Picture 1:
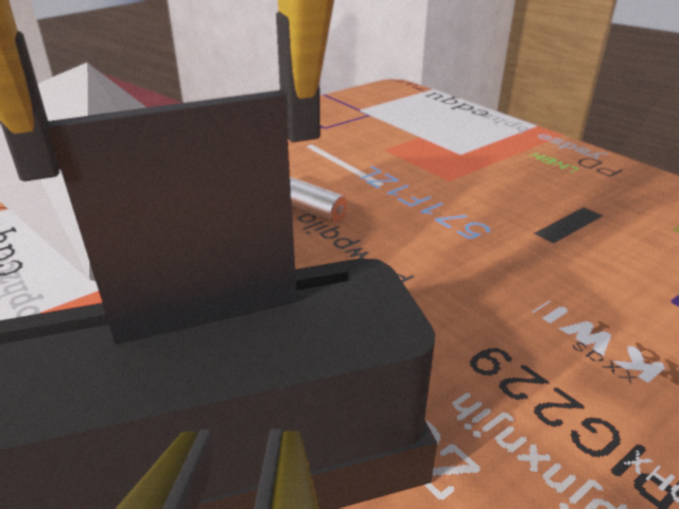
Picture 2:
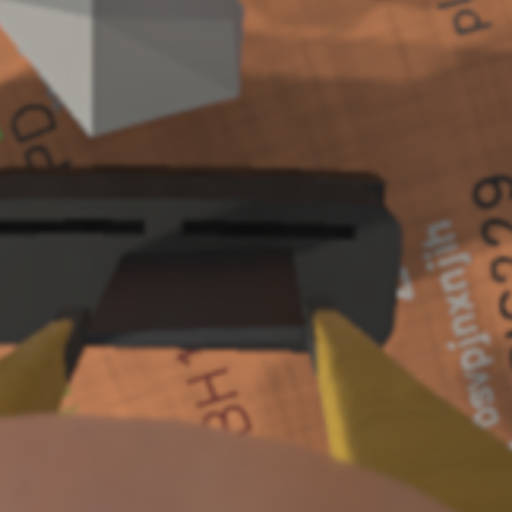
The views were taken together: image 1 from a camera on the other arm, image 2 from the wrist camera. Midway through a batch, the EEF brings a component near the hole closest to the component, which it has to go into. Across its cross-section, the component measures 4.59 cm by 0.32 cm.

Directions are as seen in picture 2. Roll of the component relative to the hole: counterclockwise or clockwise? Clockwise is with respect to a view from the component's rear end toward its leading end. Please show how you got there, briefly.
Across its leading end, its midline runs from [122, 259] to [292, 252]
Matched to the hole, that would run from [121, 253] to [292, 258]
So it's rolled about 4° counterclockwise
Final answer: Counterclockwise

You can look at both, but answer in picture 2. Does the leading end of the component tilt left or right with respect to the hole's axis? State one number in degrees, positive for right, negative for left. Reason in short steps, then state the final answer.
Leading end at [206, 255]
50 mm back along its center line: [195, 326]
If it were straight, that would be at [198, 321]
The difference has a component of 2.9 px left
At about 4.75 px/mm, that's 2.9 / 4.75 = 0.6 mm
Its rear end leans asin(0.6 / 50) = 1° that way, so its leading end points right
Final answer: 1

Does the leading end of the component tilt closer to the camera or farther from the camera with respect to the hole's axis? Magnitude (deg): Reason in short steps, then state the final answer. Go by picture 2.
Leading end at [206, 255]
50 mm back along its center line: [195, 326]
If it were straight, that would be at [198, 321]
The difference has a component of 5.4 px farther from the camera
At about 4.44 px/mm, that's 5.4 / 4.44 = 1.2 mm
Its rear end leans asin(1.2 / 50) = 1° that way, so its leading end points closer to the camera
Final answer: Closer, 1°

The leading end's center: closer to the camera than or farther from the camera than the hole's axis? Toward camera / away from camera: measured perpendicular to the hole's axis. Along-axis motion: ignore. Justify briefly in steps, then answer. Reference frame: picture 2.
Picture 2: leading end at [206, 255], hole at [269, 229]
Picture 1: leading end at [209, 317], hole at [267, 290]
Let g be the gap along the axis, d the offset away from picture 2's camera, and s the offset to the right in picture 2
s ≈ -16.8 mm
In picture 2 it looks 4.3 mm out along the axis: 0.25 g + 0.96 d + 0.15 s = 4.3
In picture 1 it looks -5.6 mm out along the axis: 0.8 g - 0.6 d + 0.11 s = -5.6
Solving: g = 0.5 mm, d = 7.0 mm
Final answer: Farther
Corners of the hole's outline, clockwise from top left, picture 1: [178, 301], [347, 271], [352, 280], [179, 311]
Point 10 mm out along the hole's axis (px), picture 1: [265, 260]
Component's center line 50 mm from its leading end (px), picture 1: [176, 133]
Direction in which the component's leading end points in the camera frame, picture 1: [0.01, 0.81, 0.58]
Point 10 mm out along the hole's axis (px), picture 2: [270, 239]
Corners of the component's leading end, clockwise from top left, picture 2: [121, 253], [292, 246], [292, 258], [122, 264]
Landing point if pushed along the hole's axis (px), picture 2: [206, 254]
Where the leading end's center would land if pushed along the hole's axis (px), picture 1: [209, 319]
